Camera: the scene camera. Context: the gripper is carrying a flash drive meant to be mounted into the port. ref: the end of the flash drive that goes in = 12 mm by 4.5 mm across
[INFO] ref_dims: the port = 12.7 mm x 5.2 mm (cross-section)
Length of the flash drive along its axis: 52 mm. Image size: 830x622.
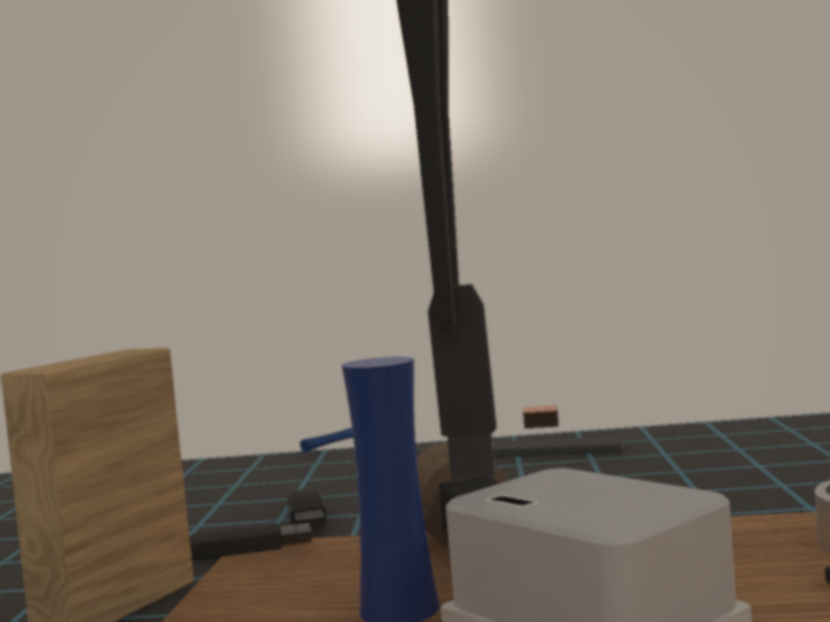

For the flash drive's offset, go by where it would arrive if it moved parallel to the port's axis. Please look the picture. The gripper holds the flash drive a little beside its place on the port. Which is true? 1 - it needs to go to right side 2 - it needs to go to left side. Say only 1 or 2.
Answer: 1

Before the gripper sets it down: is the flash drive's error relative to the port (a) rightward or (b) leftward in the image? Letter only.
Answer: b

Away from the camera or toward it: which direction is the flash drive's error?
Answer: Away from the camera.

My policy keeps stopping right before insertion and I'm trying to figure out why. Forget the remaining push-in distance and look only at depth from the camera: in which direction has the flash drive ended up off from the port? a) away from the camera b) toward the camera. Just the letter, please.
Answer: a

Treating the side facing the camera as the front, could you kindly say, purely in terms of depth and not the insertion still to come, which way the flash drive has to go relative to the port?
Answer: Toward the front
